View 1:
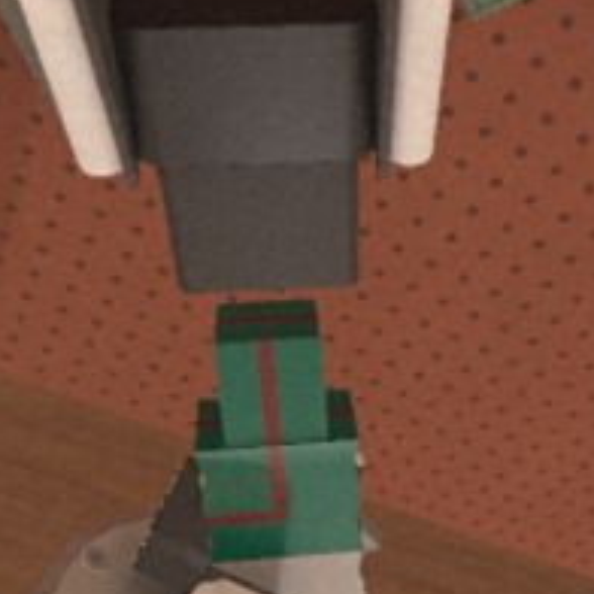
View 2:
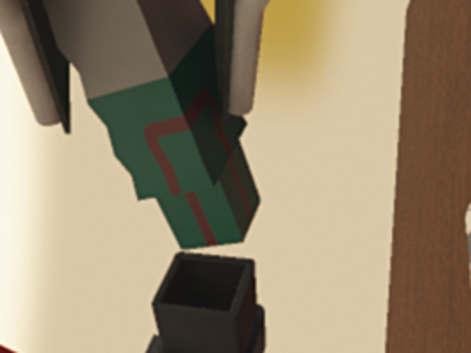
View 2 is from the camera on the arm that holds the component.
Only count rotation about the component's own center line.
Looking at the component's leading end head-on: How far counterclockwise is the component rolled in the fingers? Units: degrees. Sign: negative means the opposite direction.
+24

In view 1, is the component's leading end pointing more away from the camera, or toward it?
toward

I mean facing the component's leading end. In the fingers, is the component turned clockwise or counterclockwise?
counterclockwise

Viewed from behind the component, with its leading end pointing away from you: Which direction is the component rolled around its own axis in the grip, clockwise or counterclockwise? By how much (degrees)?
clockwise, 24°
